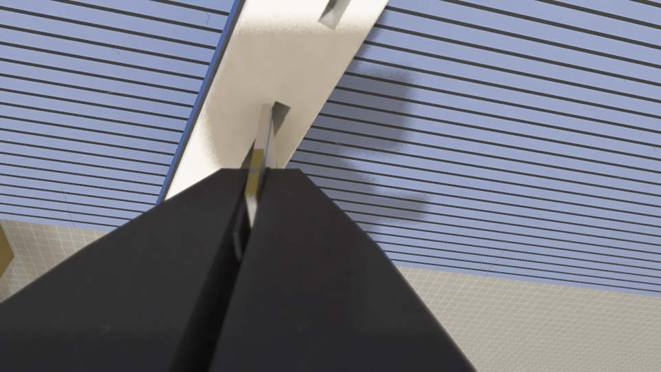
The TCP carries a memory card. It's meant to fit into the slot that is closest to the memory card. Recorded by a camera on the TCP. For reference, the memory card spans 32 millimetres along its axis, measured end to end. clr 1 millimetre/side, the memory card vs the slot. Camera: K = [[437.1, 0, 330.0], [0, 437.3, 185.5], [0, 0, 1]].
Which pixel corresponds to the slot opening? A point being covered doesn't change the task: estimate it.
(262, 141)
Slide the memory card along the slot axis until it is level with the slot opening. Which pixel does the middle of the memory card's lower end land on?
(271, 142)
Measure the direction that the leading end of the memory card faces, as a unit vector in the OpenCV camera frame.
[-0.01, -0.68, 0.73]
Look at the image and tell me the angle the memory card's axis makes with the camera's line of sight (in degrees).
38 degrees
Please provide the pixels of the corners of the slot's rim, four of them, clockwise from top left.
(275, 101), (290, 107), (251, 176), (238, 171)
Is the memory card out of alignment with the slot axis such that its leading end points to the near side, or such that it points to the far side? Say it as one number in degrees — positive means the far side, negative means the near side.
0
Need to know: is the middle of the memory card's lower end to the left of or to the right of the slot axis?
Right
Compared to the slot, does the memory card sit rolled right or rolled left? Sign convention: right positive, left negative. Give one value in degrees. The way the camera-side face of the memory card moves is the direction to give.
-28
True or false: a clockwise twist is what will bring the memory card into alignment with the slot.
True
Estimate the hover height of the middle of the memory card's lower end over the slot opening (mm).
0.2 mm
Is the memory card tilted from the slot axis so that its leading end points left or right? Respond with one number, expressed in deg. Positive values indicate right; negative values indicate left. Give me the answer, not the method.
1
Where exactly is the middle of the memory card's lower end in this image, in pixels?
(270, 142)
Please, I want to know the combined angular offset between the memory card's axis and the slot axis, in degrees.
1 degree
